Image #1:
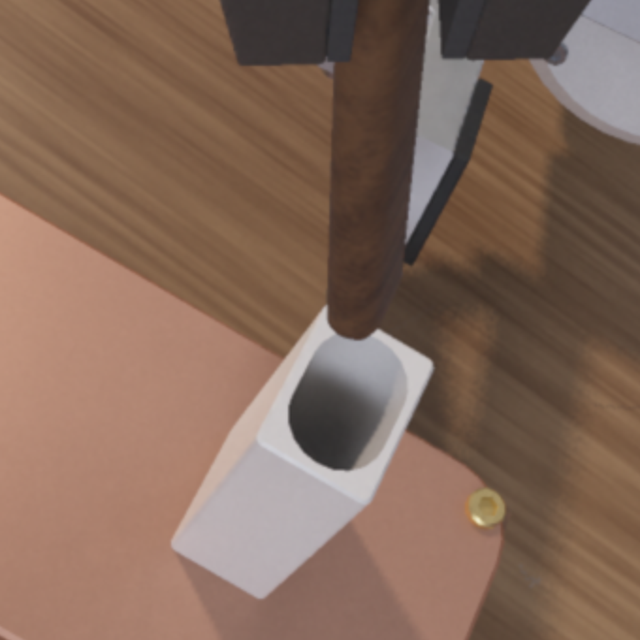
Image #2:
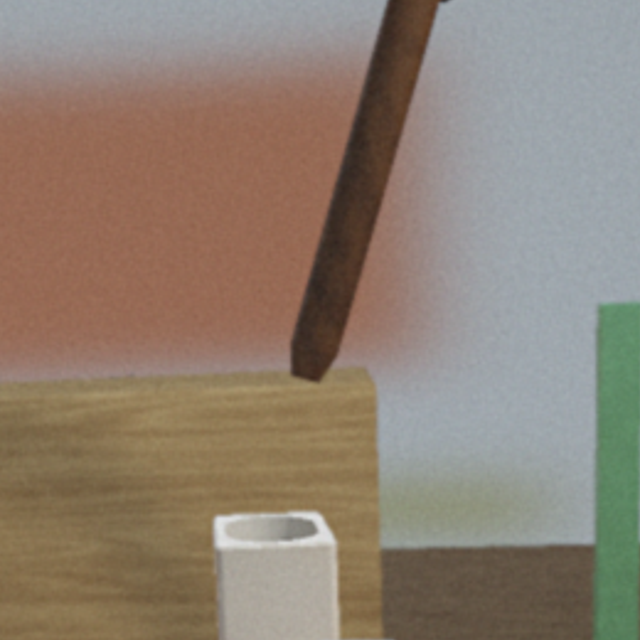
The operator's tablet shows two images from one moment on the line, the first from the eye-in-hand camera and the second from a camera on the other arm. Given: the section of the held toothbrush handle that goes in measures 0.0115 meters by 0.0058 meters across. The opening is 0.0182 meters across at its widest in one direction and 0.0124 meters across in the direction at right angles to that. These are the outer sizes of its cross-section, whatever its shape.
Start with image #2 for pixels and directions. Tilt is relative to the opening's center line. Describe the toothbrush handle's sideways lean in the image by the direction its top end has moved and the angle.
Right, 18°
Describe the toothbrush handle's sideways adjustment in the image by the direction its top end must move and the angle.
Left, 18°
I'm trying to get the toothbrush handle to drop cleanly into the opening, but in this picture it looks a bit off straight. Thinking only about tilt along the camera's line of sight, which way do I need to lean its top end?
Toward the camera
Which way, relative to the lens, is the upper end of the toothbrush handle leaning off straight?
Away from the lens
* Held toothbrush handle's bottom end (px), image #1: (363, 313)
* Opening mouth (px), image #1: (348, 399)
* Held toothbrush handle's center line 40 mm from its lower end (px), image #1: (379, 74)
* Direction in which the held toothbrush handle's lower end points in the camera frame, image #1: [-0.01, 0.57, 0.82]
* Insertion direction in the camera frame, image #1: [-0.30, 0.45, 0.84]
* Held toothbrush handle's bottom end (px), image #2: (304, 379)
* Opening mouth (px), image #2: (270, 528)
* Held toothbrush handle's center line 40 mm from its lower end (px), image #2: (392, 73)
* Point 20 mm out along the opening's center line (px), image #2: (265, 379)
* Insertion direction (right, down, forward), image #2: [0.05, 0.99, 0.16]
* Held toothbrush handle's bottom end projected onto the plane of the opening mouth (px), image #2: (309, 526)
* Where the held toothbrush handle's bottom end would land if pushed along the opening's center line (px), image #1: (309, 380)
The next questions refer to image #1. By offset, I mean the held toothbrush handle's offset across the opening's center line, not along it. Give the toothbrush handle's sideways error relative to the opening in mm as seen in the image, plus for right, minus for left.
-5 mm
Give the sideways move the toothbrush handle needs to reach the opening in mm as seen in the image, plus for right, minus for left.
+5 mm
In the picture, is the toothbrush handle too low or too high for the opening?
It's too high in the picture.
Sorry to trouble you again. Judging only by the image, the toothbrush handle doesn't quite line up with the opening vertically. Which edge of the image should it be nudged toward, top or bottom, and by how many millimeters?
Bottom, 2 mm
